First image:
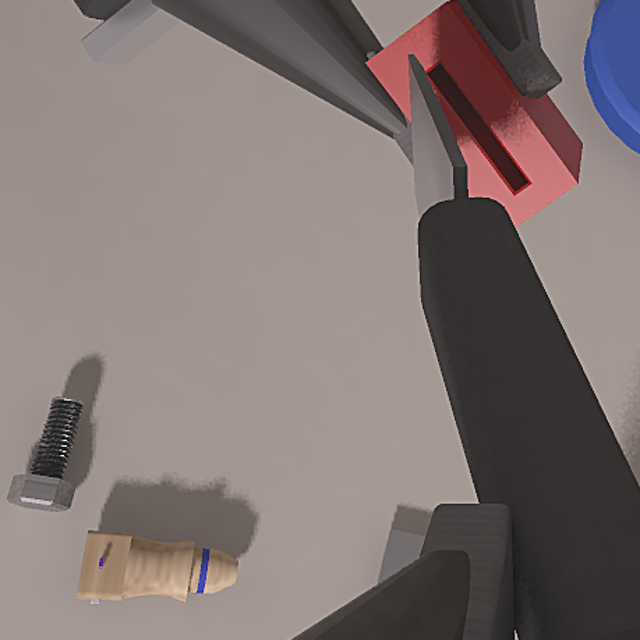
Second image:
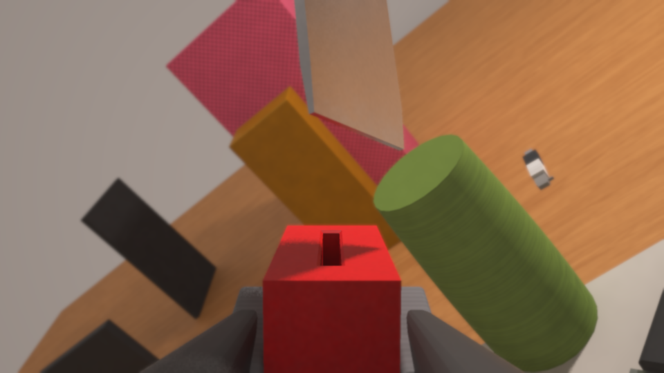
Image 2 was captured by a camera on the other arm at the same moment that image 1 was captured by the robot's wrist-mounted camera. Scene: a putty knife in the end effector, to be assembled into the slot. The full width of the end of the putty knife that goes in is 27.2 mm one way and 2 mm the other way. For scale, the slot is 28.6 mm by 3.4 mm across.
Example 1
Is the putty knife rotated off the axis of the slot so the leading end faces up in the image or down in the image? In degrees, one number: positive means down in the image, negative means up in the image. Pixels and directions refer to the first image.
-13

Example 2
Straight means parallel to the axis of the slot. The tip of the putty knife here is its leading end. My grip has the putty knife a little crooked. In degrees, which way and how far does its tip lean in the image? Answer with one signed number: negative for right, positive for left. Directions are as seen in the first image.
17°

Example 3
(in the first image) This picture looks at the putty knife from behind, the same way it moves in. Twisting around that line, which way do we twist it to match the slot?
Counterclockwise.

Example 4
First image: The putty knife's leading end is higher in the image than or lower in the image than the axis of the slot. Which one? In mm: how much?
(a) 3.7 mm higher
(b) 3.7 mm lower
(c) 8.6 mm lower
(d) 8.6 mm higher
a

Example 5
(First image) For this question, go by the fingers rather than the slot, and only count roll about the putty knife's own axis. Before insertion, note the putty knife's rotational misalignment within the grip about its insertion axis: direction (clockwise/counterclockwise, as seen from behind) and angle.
Clockwise, 2°

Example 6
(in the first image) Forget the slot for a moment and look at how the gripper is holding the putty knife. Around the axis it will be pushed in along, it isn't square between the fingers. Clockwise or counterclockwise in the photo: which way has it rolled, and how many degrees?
clockwise, 2 degrees
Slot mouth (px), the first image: (478, 129)
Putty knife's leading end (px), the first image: (414, 126)
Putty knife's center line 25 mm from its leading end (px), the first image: (436, 186)
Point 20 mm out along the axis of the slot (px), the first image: (465, 146)
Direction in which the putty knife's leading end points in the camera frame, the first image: [-0.27, -0.50, 0.82]
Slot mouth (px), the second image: (331, 245)
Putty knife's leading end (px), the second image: (362, 133)
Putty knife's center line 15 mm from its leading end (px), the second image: (352, 51)
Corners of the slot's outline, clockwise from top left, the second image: (322, 230), (339, 230), (341, 265), (319, 265)
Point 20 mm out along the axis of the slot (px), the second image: (331, 135)
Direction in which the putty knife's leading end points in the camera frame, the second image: [0.10, 0.96, -0.25]
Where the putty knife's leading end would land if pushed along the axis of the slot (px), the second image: (361, 255)
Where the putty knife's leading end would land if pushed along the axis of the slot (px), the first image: (431, 110)
